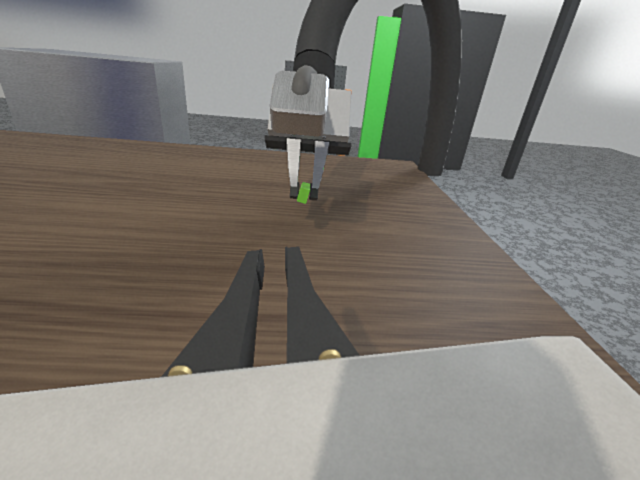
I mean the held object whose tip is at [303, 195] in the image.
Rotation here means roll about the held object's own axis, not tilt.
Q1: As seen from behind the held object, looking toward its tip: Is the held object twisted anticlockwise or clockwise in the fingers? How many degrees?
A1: anticlockwise, 11°

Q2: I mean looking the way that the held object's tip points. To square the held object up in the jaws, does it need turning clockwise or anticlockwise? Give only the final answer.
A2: clockwise
